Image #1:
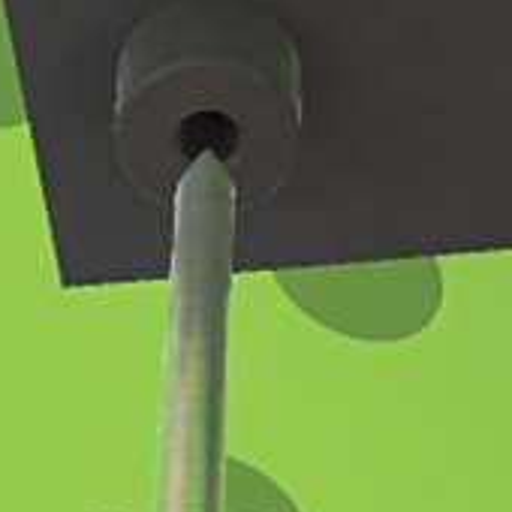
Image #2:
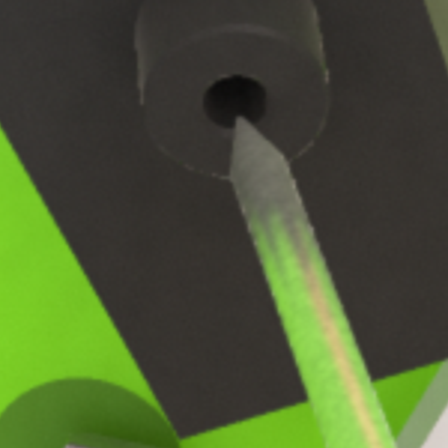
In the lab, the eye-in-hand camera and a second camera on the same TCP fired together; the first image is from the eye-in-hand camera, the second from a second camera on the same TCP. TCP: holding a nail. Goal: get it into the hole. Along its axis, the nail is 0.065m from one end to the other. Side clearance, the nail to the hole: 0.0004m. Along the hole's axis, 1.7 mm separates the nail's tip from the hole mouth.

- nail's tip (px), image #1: (207, 152)
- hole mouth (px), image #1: (208, 141)
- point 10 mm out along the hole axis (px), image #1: (206, 222)
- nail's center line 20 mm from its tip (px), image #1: (200, 290)
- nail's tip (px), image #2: (240, 120)
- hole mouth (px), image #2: (236, 106)
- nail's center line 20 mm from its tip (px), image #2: (303, 291)
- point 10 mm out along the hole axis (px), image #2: (247, 194)
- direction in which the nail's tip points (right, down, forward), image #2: [-0.27, -0.71, 0.64]
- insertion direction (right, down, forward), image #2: [-0.14, -0.76, 0.63]
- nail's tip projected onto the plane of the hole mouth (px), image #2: (238, 106)
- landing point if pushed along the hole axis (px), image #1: (208, 139)

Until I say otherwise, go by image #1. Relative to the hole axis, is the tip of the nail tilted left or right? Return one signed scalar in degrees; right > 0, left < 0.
1

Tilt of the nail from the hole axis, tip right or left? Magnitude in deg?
1 degree right

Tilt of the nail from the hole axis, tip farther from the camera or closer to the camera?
farther

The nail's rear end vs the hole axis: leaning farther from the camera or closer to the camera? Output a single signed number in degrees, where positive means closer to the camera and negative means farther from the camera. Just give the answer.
8

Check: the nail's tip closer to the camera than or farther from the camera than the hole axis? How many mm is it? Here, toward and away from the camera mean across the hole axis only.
0 mm

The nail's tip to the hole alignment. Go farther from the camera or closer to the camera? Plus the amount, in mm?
0 mm
